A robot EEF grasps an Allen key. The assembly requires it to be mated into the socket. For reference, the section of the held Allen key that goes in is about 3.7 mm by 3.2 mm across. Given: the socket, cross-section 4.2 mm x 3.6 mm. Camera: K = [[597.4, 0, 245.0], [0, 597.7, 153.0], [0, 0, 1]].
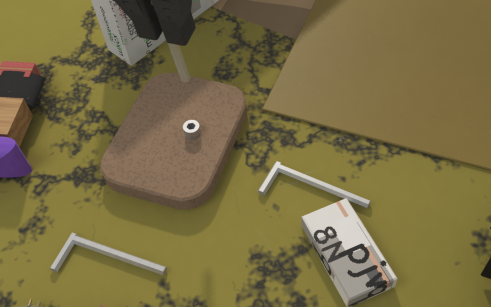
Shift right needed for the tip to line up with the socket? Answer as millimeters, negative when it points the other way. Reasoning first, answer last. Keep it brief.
Tip at (185, 79), socket at (191, 126)
Gap along the axis ≈ 29.6 mm
Pushed straight in, it lands at (195, 126)
Its miss has a component of 4.8 px right
Scale that way ≈ 2.29 px/mm
Offset = 4.8 / 2.29 = 2.1 mm
=> -2.1
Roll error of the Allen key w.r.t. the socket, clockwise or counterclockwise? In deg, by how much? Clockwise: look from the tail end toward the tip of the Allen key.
Can't tell exactly from this view: probably between 33° clockwise and 3° counterclockwise. A closer look or another angle would help.
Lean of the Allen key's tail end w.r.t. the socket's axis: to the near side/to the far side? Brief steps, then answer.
If it were straight, the Allen key would be seen about 44° from end-on
It's seen about 41° from end-on
Its tail end leans 44 - 41 = 3° to the near side, so its tip points to the far side
=> Near side
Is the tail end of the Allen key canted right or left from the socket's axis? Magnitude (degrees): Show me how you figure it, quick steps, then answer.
Tip at (185, 79)
20 mm back along its center line: (173, 45)
If it were straight, that would be at (178, 42)
The difference has a component of 4.8 px left
At about 2.71 px/mm, that's 4.8 / 2.71 = 1.8 mm
Its tail end leans asin(1.8 / 20) = 5° that way, so its tip points right
=> 5° left
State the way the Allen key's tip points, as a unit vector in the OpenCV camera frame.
[0.14, 0.53, 0.84]
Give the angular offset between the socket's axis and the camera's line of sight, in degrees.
40
